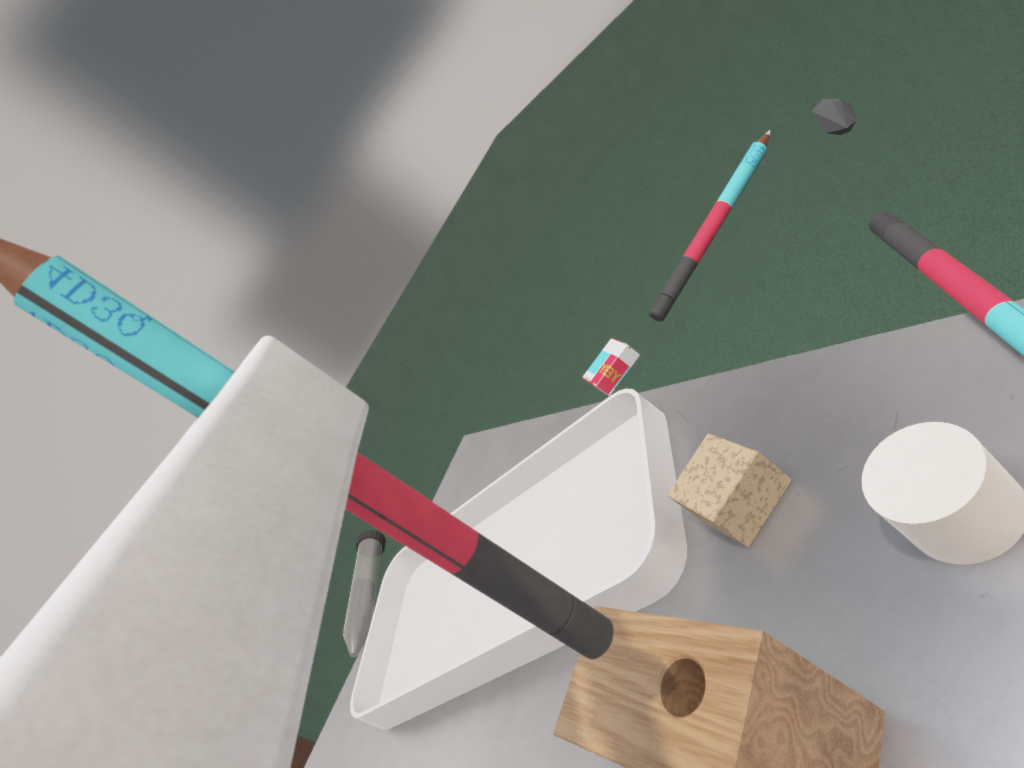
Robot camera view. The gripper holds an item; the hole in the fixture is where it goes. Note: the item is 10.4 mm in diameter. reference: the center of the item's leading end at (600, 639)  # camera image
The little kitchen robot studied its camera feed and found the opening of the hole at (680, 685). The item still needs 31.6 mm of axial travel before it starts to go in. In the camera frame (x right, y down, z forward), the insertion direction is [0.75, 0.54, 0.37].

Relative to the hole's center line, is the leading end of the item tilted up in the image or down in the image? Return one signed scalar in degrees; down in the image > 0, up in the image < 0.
3
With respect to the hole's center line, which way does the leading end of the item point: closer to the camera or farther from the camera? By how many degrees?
0°
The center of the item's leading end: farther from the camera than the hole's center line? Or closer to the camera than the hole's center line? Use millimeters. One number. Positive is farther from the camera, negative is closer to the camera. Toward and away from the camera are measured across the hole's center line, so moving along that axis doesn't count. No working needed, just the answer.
-2.1
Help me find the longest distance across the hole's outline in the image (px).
59
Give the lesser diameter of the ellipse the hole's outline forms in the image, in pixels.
44
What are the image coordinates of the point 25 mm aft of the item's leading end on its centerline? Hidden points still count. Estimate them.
(523, 590)
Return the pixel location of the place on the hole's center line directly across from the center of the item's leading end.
(594, 638)
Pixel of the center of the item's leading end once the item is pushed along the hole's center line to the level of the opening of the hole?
(686, 687)
